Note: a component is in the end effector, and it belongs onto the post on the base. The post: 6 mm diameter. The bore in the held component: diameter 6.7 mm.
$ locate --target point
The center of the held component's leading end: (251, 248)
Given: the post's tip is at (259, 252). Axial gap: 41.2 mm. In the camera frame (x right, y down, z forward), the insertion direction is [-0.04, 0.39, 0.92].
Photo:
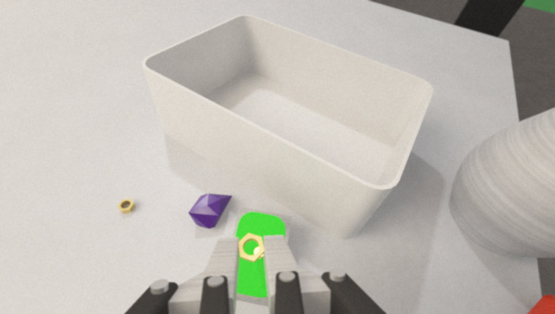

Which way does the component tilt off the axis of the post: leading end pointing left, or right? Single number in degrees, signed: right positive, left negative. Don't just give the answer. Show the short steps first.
Leading end at (251, 248)
10 mm back along its center line: (250, 244)
If it were straight, that would be at (250, 247)
The difference has a component of 0.0 px right
At about 2.6 px/mm, that's 0.0 / 2.6 = 0.0 mm
Its back end leans asin(0.0 / 10) = 0° that way
So: 0
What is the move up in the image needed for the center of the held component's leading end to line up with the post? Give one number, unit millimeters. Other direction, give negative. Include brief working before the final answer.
Leading end at (251, 248), post at (259, 252)
Gap along the axis ≈ 41.2 mm
Pushed straight on, it lands at (255, 253)
Its miss has a component of 1.4 px down in the image
Scale that way ≈ 1.87 px/mm
Offset = 1.4 / 1.87 = 0.7 mm
So: +0.7
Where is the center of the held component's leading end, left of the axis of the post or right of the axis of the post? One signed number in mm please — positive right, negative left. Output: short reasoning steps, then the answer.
Leading end at (251, 248), post at (259, 252)
Gap along the axis ≈ 41.2 mm
Pushed straight on, it lands at (255, 253)
Its miss has a component of 3.8 px left
Scale that way ≈ 1.76 px/mm
Offset = 3.8 / 1.76 = 2.2 mm
So: -2.2
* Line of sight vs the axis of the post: 3 degrees
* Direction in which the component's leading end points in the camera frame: [-0.05, 0.49, 0.87]
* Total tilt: 6 degrees
